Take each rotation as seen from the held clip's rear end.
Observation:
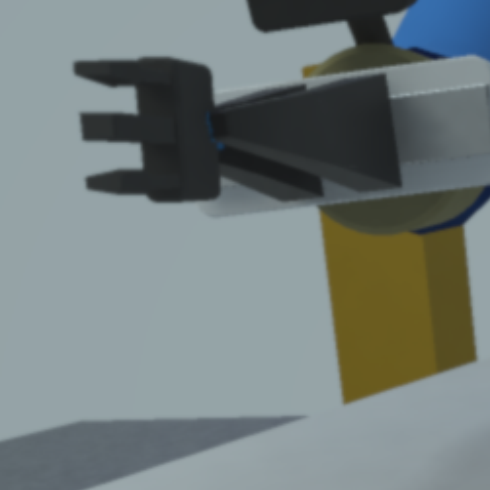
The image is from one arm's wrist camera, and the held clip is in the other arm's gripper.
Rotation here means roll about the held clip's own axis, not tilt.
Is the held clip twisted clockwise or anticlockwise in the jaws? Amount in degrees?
anticlockwise, 6°
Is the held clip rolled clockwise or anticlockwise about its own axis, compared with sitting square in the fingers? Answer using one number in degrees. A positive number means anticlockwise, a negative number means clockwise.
+6
